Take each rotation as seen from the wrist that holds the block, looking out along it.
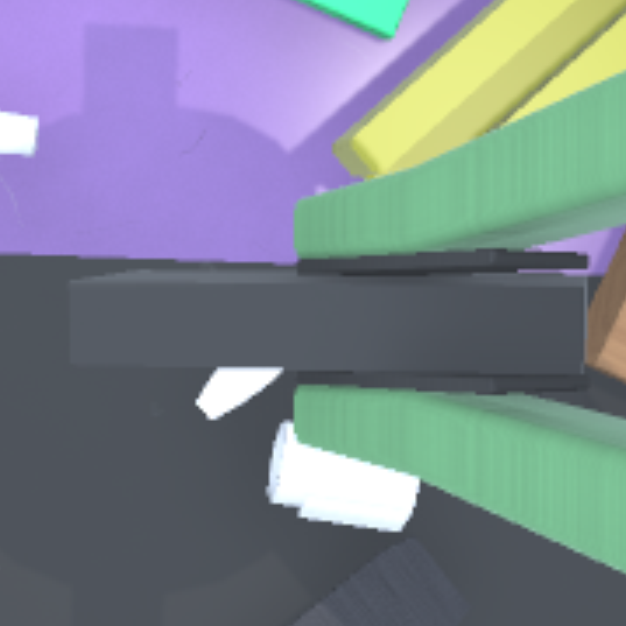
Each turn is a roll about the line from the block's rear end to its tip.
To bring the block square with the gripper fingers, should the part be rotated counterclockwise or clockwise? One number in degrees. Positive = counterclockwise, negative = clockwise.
-5
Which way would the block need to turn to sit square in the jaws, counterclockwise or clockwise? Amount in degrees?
5 degrees clockwise
